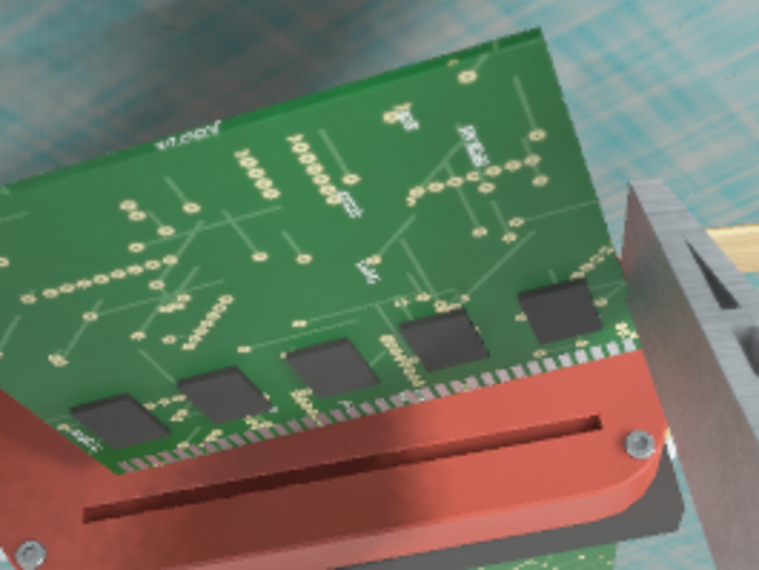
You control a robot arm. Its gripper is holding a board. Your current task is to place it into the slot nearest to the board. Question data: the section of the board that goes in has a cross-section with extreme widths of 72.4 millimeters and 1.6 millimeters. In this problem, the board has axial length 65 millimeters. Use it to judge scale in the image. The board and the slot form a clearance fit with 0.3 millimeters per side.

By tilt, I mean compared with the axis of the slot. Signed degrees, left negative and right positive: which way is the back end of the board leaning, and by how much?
-12.2°
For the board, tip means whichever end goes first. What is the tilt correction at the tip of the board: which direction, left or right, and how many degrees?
Left, 12.2°
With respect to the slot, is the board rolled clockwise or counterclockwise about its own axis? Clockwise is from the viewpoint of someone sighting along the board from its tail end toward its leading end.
clockwise
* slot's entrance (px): (340, 468)
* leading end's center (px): (370, 409)
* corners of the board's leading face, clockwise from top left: (127, 462), (633, 339), (635, 351), (127, 473)
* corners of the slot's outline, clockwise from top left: (88, 506), (591, 415), (595, 429), (89, 521)
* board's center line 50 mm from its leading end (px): (222, 224)
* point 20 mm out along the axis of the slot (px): (324, 411)
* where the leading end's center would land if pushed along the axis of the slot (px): (379, 452)
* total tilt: 12.5°
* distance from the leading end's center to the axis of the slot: 0.59 cm
